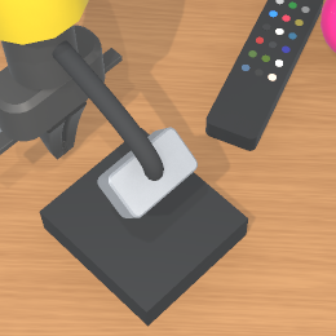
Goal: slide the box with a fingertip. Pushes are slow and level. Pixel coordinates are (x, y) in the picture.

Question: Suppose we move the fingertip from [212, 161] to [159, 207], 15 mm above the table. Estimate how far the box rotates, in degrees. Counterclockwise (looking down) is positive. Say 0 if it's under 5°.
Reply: 0
